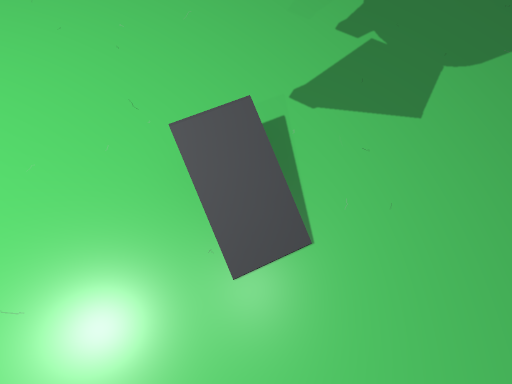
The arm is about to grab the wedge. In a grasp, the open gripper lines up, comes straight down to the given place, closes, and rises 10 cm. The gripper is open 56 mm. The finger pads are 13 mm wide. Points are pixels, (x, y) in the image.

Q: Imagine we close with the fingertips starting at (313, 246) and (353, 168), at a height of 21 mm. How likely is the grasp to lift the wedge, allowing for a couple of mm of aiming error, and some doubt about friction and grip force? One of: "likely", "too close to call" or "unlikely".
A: unlikely
